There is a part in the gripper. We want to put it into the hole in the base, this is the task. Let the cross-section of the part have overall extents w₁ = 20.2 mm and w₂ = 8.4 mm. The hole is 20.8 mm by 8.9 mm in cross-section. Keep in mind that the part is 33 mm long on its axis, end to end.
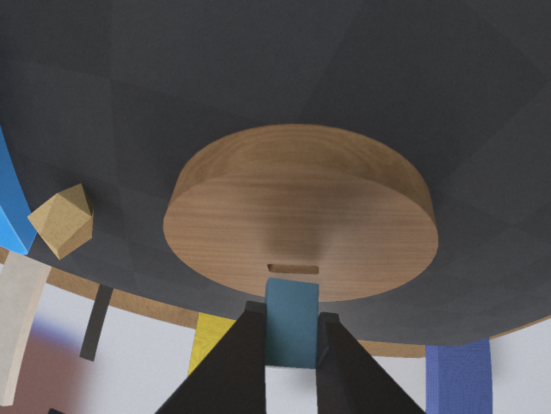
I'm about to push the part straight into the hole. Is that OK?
No. Roll the part 19° anticlockwise, as seen from its rear end. Then guide it straight in.
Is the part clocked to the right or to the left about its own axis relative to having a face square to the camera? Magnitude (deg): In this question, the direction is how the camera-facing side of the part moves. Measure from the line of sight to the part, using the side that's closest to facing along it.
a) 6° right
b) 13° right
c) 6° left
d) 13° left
b
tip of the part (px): (292, 284)
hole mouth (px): (293, 269)
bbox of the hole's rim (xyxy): [266, 263, 319, 274]
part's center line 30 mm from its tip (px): (287, 359)
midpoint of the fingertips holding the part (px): (289, 318)
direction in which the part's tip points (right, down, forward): [0.08, -0.83, 0.56]
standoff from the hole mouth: 6.4 mm
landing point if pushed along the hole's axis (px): (293, 269)
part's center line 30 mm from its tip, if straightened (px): (285, 359)
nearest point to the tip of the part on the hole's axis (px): (292, 284)
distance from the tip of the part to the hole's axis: 0.1 mm
